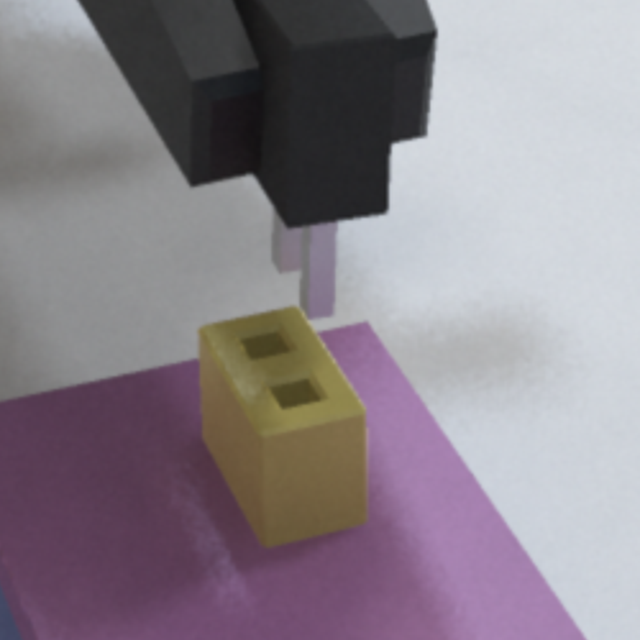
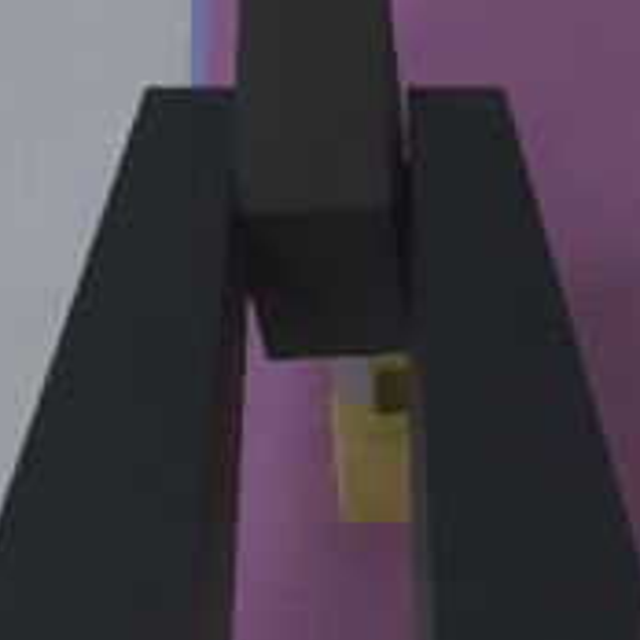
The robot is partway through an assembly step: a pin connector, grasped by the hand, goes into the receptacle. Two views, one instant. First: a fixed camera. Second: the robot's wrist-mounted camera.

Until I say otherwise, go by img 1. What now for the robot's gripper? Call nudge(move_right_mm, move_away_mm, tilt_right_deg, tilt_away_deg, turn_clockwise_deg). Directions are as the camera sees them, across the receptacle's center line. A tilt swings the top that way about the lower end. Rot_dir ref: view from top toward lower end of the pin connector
nudge(-2.2, -3.6, -2, -1, -1)
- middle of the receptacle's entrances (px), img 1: (279, 365)
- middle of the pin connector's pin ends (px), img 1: (302, 287)
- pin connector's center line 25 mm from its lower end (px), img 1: (309, 34)
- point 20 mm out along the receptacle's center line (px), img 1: (274, 171)
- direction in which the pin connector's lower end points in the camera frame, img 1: [-0.03, 0.87, 0.50]
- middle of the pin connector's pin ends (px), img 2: (353, 334)
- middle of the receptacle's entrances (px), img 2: (398, 340)
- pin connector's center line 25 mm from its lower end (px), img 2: (317, 122)
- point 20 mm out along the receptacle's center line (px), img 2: (393, 185)
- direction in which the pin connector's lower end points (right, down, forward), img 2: [0.06, 0.51, 0.86]
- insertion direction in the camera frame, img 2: [0.02, 0.52, 0.86]
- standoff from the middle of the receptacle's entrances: 5.8 mm
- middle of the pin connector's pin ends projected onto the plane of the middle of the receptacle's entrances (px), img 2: (356, 374)
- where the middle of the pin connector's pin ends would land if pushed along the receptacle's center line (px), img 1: (303, 341)
